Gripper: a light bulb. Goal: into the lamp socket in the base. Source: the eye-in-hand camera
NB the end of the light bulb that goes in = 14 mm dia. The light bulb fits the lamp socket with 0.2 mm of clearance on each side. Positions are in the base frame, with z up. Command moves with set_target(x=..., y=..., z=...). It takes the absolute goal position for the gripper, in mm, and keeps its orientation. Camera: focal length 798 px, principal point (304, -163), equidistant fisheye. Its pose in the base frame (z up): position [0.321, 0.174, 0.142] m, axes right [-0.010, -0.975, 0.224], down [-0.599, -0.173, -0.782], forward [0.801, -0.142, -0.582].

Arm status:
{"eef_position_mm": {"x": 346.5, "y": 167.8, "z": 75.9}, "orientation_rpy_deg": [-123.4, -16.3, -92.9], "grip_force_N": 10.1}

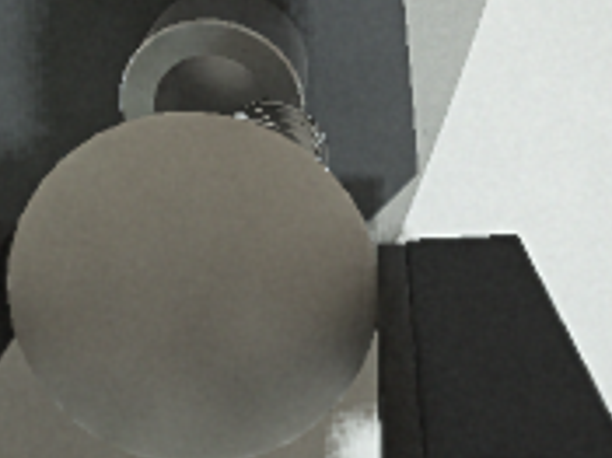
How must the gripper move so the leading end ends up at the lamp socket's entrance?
set_target(x=352.5, y=175.6, z=74.6)
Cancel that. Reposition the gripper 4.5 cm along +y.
set_target(x=346.5, y=212.8, z=75.9)
